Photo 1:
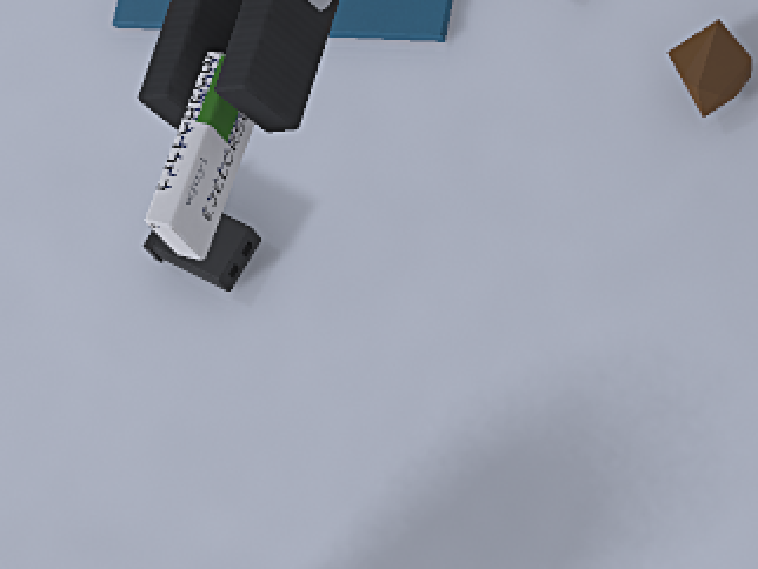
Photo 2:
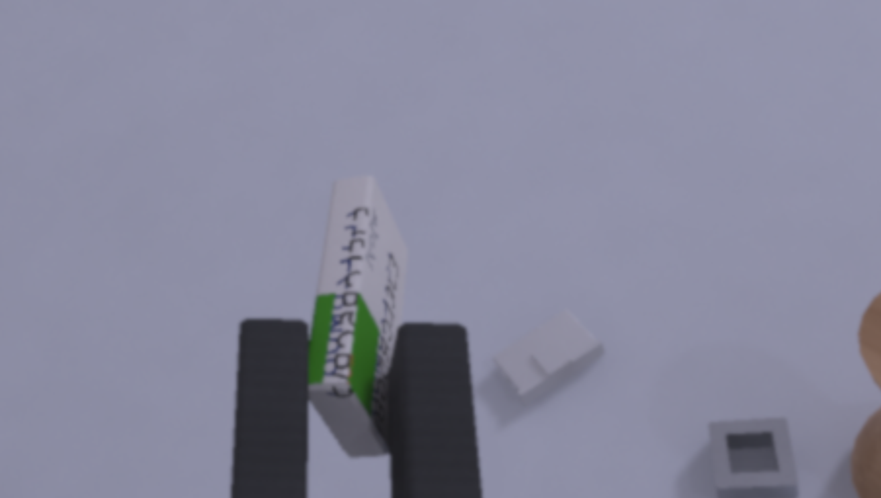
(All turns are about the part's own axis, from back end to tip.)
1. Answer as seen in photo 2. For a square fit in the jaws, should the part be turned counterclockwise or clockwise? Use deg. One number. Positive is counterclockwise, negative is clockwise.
-23

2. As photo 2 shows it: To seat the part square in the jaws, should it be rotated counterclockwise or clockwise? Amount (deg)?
23° clockwise

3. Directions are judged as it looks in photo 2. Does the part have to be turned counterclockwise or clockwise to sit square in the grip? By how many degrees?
23° clockwise
